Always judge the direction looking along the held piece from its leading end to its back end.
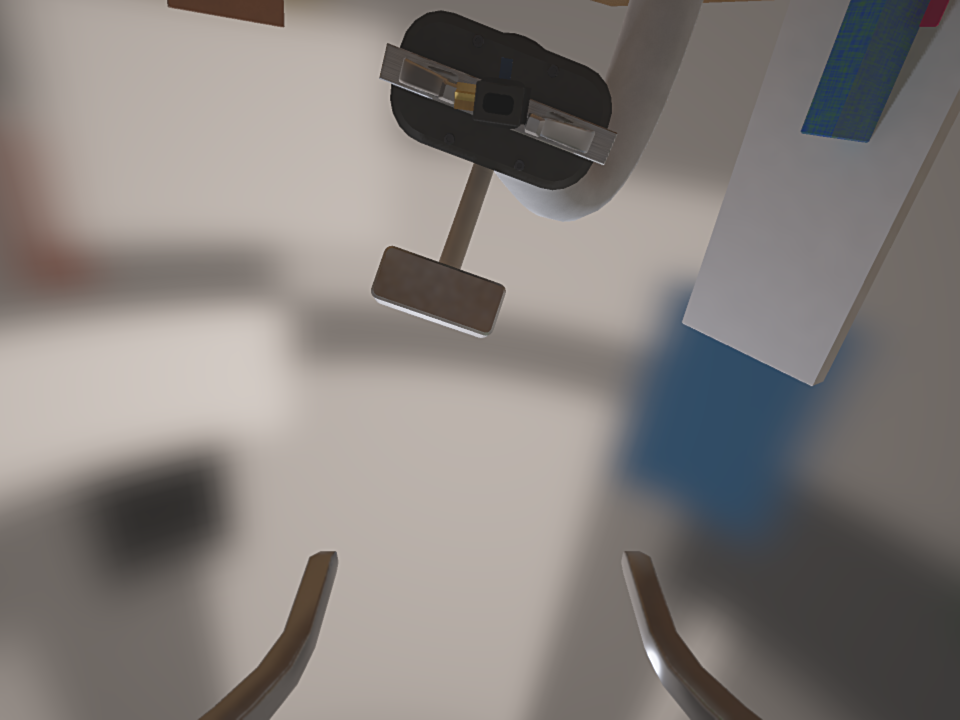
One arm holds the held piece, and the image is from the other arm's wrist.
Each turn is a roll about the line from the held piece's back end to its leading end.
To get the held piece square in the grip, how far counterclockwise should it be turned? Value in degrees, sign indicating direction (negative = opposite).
-12

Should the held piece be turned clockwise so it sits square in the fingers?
Yes

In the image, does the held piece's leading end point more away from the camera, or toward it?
Toward
